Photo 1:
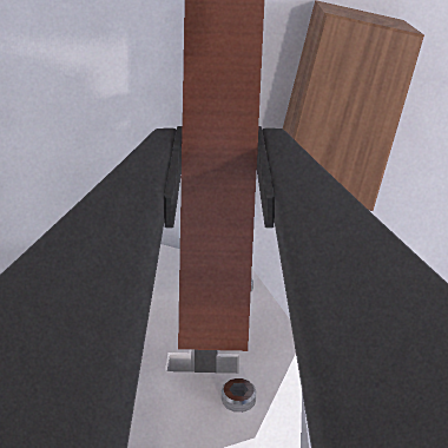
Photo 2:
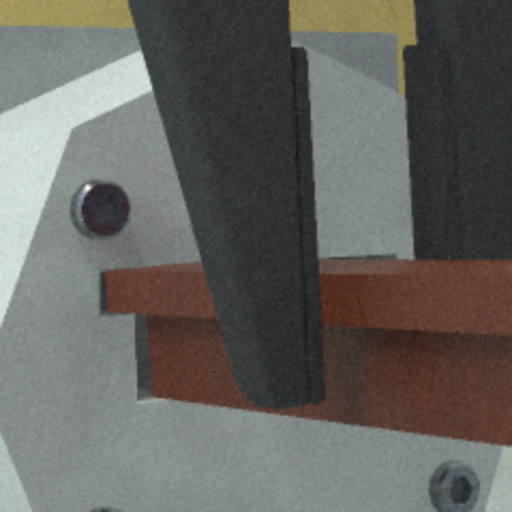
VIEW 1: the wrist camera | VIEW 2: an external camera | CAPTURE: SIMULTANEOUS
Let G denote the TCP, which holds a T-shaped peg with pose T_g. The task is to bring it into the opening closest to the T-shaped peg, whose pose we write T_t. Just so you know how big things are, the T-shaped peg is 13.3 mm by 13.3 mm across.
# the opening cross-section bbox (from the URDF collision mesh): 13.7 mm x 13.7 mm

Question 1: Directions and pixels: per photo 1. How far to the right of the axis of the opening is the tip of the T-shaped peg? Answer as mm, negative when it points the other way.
1.8

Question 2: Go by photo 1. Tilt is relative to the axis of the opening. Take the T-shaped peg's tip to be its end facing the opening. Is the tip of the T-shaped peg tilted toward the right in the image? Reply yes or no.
no

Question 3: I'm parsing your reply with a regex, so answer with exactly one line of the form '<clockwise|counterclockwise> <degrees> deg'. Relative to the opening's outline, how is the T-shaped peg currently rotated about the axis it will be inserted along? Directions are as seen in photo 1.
counterclockwise 2 deg

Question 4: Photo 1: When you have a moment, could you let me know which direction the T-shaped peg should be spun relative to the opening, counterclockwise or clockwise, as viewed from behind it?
Clockwise

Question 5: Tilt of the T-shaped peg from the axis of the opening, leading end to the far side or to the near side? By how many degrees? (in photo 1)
far side, 2°

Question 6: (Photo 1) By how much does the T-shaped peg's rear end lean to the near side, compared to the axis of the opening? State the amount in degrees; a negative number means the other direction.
2

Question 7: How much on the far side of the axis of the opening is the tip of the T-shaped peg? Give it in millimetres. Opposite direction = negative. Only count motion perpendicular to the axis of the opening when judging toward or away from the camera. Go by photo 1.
-1.0

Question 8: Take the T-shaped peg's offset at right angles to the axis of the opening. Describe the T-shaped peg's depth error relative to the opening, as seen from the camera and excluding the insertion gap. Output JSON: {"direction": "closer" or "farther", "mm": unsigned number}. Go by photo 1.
{"direction": "closer", "mm": 1.0}

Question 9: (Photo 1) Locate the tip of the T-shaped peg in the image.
(213, 326)

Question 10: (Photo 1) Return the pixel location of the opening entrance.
(204, 346)

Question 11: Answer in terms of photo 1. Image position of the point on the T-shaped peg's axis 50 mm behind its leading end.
(221, 89)

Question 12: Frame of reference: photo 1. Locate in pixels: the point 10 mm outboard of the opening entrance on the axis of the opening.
(204, 302)

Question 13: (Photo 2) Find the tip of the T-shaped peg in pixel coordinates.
(168, 329)

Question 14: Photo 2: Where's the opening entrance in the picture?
(159, 333)

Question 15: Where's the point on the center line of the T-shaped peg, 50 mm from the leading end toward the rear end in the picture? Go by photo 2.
(447, 349)

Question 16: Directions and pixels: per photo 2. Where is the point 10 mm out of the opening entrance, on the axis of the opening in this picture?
(206, 340)

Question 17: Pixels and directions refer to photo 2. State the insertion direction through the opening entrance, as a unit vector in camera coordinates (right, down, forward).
[-0.55, 0.06, 0.84]

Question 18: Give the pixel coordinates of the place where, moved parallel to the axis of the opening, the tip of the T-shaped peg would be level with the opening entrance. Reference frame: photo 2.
(143, 326)

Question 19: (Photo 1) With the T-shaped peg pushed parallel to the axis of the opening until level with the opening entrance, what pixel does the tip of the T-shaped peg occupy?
(213, 350)
